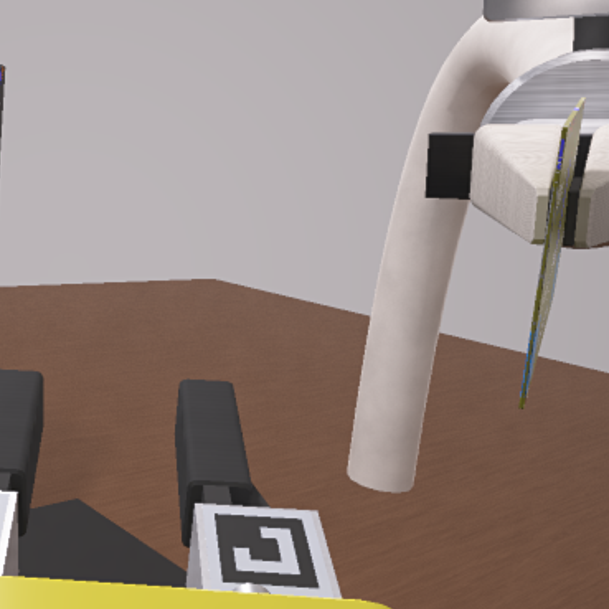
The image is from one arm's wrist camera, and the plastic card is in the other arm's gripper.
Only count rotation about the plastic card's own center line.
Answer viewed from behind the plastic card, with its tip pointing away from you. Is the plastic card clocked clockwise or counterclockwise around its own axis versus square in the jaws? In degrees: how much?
3 degrees counterclockwise
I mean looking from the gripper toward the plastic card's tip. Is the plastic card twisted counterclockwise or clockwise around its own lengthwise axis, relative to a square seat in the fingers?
Counterclockwise
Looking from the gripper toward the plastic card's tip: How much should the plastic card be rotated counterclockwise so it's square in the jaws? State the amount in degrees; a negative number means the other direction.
-3
